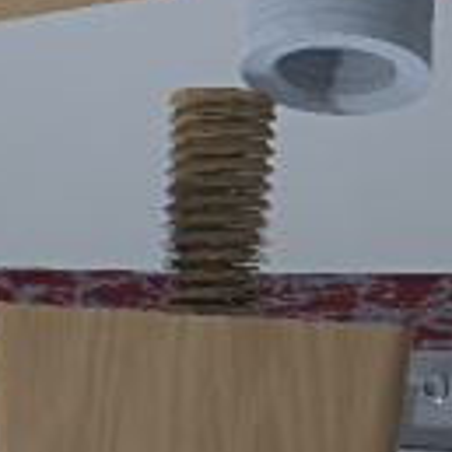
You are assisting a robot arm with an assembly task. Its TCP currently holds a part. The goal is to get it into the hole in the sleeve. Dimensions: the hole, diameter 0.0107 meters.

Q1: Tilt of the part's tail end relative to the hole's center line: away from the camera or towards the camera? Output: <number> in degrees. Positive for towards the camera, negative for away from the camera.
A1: -13
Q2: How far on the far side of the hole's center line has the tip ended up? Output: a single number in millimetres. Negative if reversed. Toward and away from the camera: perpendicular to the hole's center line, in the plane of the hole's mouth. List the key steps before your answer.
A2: Tip at (223,96), hole at (336,77)
Gap along the axis ≈ 1.2 mm
Pushed straight in, it lands at (224,85)
Its miss has a component of 16.5 px away from the camera
Scale that way ≈ 4.7 px/mm
Offset = 16.5 / 4.7 = 3.5 mm
Answer: 3.5
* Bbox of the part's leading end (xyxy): [170, 86, 276, 106]
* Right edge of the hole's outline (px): (397,82)
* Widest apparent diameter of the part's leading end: 107 px
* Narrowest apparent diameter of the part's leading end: 19 px
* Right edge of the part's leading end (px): (277,99)
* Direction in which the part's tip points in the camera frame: [0.05, -0.98, 0.16]
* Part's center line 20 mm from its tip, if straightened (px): (202,314)
